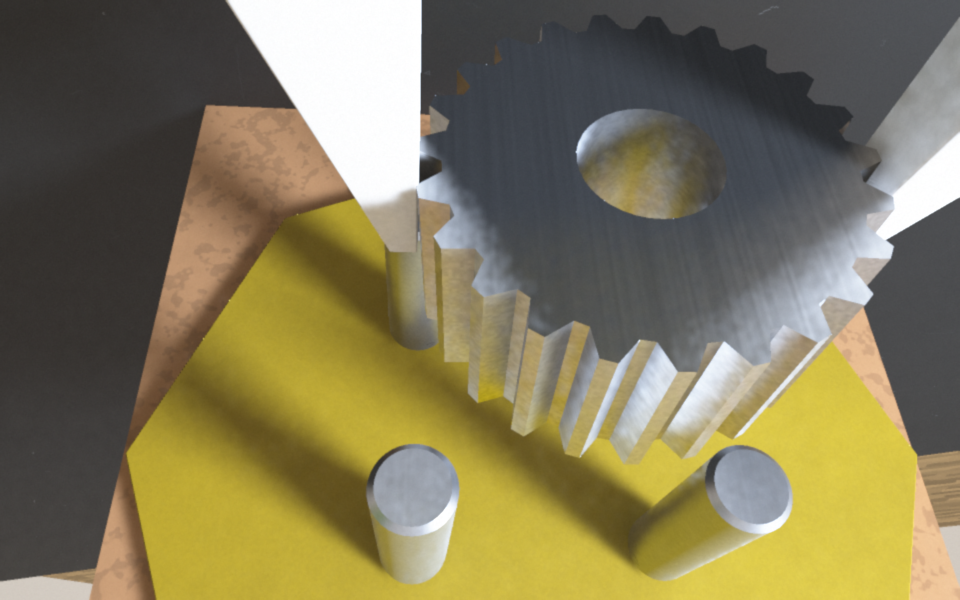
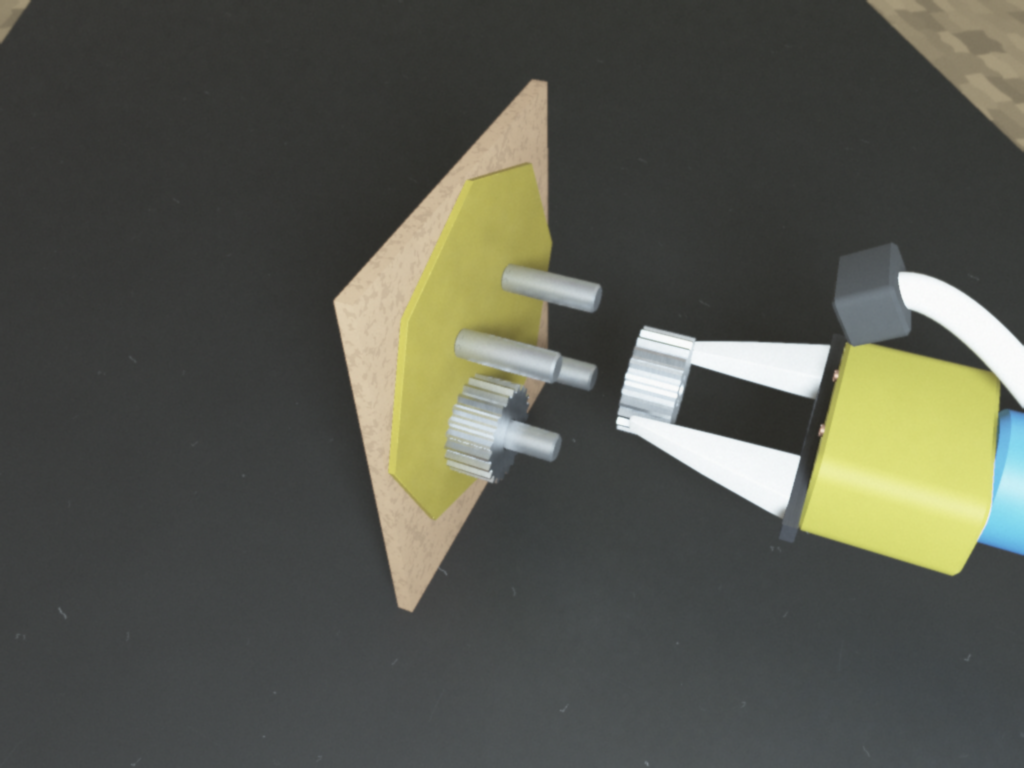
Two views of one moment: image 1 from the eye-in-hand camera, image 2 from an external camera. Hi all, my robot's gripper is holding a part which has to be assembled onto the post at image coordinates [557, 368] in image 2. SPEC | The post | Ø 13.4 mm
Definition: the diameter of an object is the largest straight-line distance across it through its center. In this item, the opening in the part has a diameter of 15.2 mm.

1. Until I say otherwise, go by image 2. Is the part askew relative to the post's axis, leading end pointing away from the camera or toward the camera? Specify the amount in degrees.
Toward, 4.1°

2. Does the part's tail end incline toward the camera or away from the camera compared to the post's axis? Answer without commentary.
Away

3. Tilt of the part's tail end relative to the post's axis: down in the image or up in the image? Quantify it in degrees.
Up, 0.3°

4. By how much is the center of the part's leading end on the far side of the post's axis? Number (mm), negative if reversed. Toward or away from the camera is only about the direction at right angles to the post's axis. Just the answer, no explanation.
31.6

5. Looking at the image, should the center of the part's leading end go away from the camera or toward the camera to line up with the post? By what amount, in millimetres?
Toward, 31.6 mm

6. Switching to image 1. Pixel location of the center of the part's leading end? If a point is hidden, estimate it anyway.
(610, 283)

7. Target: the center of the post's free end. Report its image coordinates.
(751, 485)

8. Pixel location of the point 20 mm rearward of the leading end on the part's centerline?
(646, 176)

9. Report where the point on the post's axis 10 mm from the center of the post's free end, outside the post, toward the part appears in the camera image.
(782, 466)

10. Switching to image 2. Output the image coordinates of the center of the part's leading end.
(632, 377)

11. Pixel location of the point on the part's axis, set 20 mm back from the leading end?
(675, 389)

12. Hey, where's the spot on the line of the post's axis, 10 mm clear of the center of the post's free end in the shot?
(579, 374)

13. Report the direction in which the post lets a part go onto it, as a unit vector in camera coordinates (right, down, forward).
[-0.92, -0.26, 0.30]

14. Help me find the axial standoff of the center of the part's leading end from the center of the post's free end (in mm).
25.9 mm

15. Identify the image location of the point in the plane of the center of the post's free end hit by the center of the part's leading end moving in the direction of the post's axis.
(577, 363)

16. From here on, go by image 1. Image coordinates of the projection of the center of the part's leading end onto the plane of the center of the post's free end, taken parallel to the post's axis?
(571, 368)

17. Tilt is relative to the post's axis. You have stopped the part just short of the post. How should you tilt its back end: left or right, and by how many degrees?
Right, 3.2°

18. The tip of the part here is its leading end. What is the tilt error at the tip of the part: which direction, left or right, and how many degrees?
Right, 3.2°
